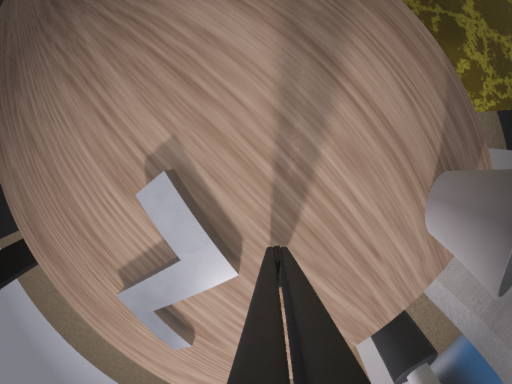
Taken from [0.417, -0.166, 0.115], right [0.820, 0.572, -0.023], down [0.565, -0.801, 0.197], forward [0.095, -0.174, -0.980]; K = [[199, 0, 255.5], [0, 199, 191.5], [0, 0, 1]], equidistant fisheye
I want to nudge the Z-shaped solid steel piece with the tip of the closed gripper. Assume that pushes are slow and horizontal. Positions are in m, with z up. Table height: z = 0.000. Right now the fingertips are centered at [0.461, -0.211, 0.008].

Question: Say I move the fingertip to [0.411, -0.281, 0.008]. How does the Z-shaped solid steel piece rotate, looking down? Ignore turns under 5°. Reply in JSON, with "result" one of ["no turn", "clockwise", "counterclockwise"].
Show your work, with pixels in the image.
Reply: The push goes from [276, 258] to [162, 284].
In the image, it goes mostly left.
The center of mass is at [168, 284].
The push's line passes through the center of mass.
Pushing left, through the center of mass, slides it with almost no turn.
Answer: {"result": "no turn"}
